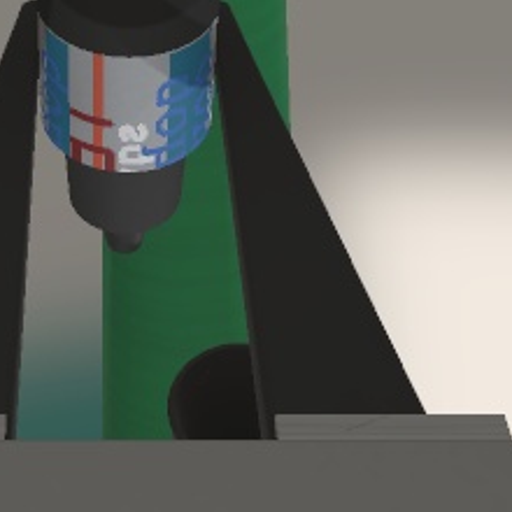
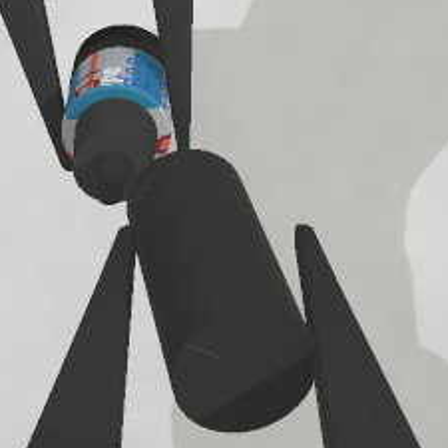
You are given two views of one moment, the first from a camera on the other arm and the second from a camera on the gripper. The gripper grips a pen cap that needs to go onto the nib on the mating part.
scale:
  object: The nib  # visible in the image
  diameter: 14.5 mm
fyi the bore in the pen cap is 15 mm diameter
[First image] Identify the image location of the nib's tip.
(124, 239)
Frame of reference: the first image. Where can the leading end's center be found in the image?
(235, 400)
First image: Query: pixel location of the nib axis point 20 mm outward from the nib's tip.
(122, 350)
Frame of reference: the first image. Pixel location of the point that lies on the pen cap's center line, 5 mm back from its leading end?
(240, 425)
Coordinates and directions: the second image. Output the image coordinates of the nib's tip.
(109, 193)
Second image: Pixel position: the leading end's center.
(185, 201)
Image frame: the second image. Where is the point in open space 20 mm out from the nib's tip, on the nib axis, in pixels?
(100, 264)
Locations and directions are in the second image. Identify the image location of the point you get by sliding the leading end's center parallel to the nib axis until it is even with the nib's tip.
(185, 137)
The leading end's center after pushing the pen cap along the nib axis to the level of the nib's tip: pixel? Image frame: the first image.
(243, 293)
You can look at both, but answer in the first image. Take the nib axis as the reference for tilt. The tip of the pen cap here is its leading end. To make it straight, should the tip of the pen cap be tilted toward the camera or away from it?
The tip should be tilted 2° away from the camera.
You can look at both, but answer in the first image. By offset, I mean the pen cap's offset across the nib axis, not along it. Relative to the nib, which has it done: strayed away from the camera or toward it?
toward
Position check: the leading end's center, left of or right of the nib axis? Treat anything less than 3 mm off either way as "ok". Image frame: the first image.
right
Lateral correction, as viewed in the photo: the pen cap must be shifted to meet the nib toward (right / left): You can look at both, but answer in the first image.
Left
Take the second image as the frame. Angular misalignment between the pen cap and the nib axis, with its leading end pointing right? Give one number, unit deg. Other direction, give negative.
-10
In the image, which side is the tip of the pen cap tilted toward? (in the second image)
Left
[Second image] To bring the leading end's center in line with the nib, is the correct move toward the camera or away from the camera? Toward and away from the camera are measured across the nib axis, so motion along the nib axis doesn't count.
away
